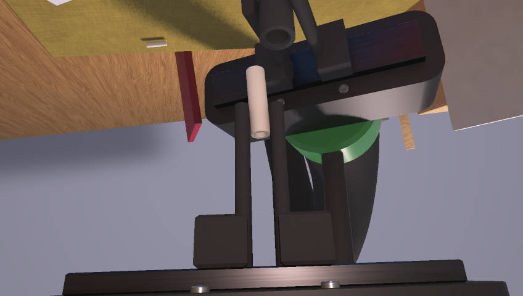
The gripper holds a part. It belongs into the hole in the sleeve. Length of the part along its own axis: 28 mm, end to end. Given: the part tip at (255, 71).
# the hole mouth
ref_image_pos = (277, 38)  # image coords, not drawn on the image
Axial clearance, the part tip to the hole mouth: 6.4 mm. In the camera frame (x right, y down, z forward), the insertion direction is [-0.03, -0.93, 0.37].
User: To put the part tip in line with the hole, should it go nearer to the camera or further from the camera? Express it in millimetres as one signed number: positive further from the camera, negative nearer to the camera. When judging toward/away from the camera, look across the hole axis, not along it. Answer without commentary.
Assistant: -11
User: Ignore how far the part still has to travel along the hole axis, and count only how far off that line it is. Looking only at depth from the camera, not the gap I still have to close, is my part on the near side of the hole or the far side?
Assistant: It's on the far side.
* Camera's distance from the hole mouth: 12.9 cm
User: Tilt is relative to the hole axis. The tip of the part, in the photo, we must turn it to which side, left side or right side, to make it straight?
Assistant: right
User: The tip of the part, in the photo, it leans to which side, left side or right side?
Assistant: left
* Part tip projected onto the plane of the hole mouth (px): (254, 57)
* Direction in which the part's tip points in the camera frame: [-0.08, -0.93, 0.37]
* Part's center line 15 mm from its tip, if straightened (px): (256, 104)
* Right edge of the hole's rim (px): (288, 38)
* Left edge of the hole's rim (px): (266, 39)
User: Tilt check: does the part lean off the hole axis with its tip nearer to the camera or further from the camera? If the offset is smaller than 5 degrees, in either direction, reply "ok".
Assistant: ok
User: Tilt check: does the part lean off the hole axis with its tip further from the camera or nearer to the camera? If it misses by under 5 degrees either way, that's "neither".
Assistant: neither
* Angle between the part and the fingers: 3 degrees
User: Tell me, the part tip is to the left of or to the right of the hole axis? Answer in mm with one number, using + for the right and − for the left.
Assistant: -9
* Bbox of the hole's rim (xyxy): [266, 30, 288, 45]
